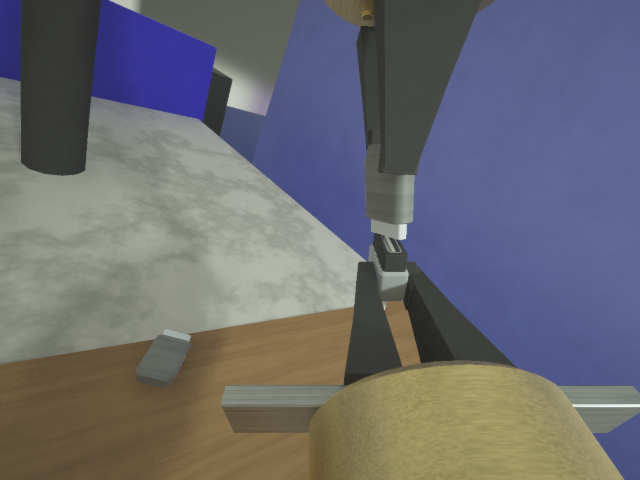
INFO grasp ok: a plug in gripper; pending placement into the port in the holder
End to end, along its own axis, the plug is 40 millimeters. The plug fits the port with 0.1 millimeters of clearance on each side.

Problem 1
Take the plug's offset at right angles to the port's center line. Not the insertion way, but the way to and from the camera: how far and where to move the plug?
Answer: 1.6 mm closer to the camera
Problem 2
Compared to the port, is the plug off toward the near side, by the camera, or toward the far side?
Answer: Toward the far side, 1.6 mm.
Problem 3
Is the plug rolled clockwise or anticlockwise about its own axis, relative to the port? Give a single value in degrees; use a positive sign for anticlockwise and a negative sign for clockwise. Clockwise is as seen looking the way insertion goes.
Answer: +26
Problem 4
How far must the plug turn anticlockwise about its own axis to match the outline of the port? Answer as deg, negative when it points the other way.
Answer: -26
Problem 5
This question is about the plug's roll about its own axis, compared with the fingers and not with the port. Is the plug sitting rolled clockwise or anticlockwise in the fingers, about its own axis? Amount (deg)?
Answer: Anticlockwise, 26°
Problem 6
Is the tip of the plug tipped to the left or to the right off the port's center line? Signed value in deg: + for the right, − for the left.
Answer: +6
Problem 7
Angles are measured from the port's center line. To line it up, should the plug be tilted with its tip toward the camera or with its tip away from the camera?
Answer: Tilt it 10° with its tip away from the camera.
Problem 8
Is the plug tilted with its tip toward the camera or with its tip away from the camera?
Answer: It's tilted 10° with its tip toward the camera.
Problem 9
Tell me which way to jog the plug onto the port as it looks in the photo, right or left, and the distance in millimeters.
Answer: Right, 1.4 millimeters
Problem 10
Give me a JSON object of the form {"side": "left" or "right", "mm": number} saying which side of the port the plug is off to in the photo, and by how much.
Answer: {"side": "left", "mm": 1.4}
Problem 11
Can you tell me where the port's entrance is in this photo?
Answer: [389, 241]
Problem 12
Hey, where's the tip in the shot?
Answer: [387, 234]
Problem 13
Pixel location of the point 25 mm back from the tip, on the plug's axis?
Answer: [388, 179]
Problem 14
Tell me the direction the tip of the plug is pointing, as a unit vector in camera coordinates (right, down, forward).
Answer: [0.06, 0.96, 0.27]
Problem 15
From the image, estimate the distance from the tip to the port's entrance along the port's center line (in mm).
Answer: 2.2 mm
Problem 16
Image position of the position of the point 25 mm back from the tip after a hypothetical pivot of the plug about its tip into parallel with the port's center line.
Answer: [394, 181]
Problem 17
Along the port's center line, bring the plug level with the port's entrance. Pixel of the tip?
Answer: [387, 239]
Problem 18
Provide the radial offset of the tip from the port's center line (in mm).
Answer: 2.1 mm
